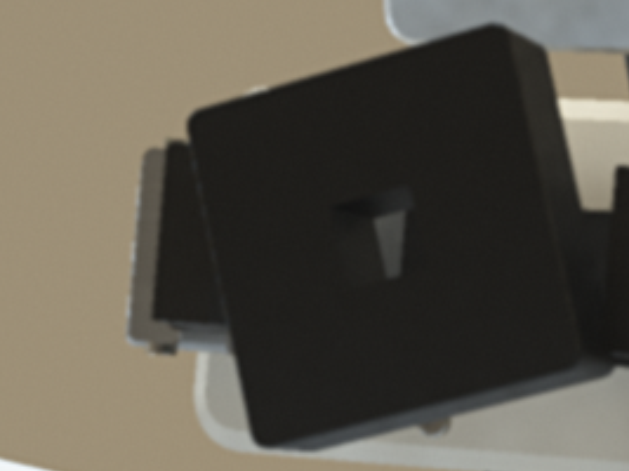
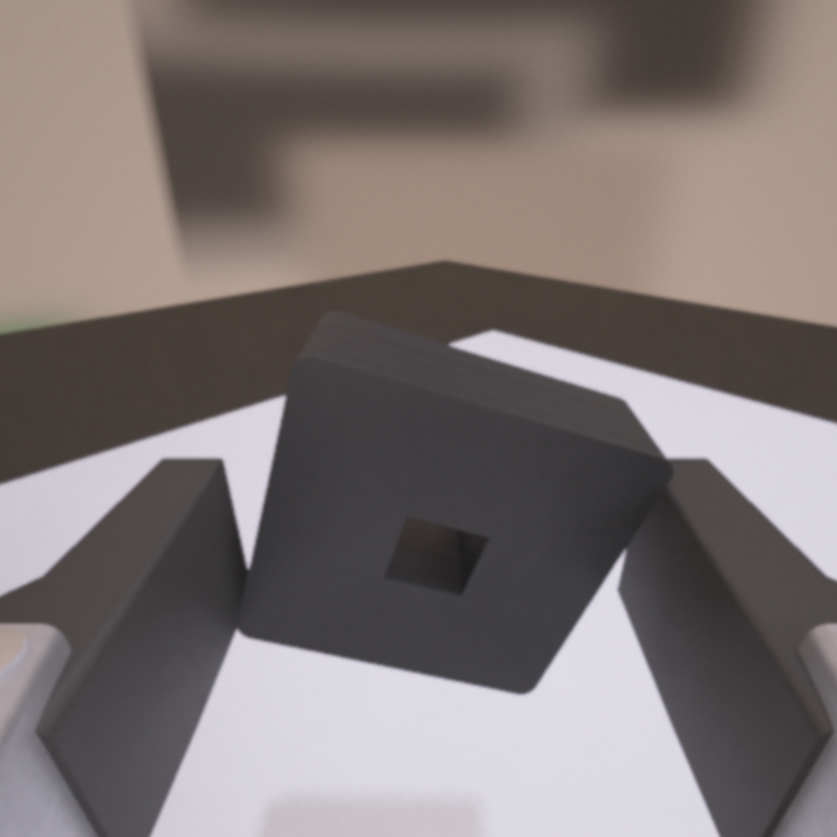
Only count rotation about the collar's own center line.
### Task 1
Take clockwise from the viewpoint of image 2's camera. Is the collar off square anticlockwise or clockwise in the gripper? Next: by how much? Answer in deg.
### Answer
18° clockwise
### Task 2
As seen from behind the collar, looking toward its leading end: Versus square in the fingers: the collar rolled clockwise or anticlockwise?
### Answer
Clockwise
